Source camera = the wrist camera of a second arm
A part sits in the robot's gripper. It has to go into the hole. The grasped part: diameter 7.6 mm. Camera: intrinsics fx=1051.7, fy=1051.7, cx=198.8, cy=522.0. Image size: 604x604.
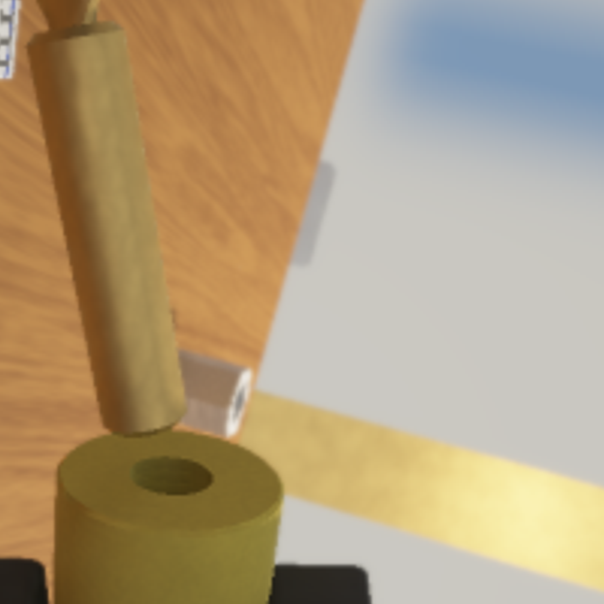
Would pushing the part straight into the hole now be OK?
Not yet. Tilt the part's tail end 14 deg to the right and 4 deg nearer to the camera, pivoting on its leading end. Shift the part 2.7 mm to the right and 1.9 mm further from the camera. Then guide it straight in.
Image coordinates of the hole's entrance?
(171, 475)
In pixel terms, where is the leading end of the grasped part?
(145, 424)
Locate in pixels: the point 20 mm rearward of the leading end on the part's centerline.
(103, 193)
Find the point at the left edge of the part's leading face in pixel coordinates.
(112, 429)
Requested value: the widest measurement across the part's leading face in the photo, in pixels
68 px
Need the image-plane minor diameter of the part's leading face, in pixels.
23 px
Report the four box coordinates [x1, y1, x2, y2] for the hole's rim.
[129, 456, 212, 495]
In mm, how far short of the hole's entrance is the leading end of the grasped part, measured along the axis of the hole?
5.8 mm
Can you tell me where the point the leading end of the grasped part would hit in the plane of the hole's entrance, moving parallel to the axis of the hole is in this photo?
(141, 482)
